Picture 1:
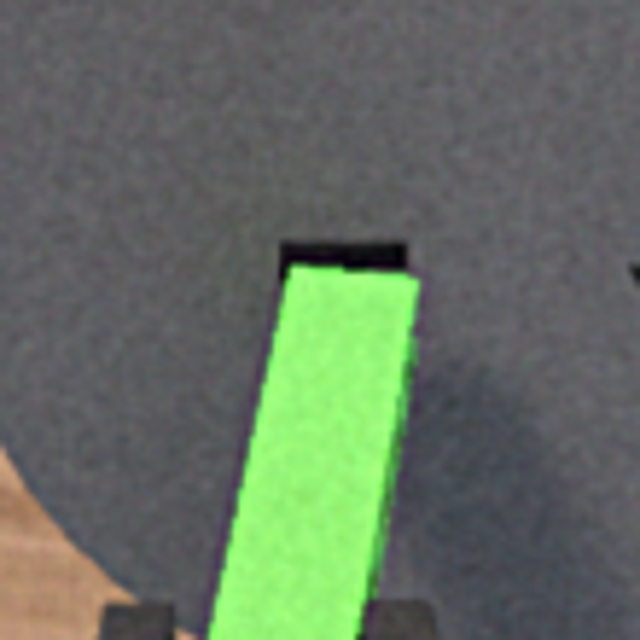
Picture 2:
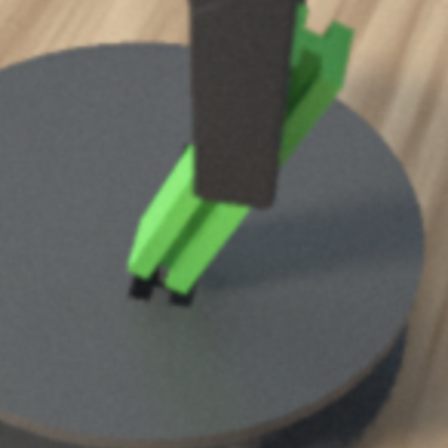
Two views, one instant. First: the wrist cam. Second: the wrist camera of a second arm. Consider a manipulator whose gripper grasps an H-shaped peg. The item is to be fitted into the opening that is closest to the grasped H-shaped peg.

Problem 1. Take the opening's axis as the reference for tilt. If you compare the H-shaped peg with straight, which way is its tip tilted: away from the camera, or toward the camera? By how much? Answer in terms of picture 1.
Toward the camera, 20.5 degrees
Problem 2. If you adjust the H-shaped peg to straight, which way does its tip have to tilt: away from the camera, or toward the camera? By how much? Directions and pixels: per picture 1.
Away from the camera, 20.5 degrees
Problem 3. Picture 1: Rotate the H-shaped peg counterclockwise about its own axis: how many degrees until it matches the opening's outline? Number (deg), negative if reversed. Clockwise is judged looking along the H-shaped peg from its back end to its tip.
-0.5
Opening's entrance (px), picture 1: (343, 299)
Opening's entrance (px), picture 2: (165, 279)
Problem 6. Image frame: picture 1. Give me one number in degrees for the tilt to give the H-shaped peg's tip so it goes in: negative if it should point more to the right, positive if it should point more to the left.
+11.6°
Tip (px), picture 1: (354, 317)
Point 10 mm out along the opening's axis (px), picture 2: (166, 236)
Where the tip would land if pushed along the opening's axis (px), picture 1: (352, 294)
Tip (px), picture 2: (163, 256)
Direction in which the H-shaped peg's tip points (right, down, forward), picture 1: [0.17, -0.77, 0.61]
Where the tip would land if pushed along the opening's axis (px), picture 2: (162, 276)
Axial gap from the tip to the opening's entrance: 4.6 mm
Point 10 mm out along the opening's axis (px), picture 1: (348, 351)
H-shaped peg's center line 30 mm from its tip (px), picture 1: (298, 608)
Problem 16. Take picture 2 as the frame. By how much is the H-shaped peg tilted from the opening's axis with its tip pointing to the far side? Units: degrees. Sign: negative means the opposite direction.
14.0
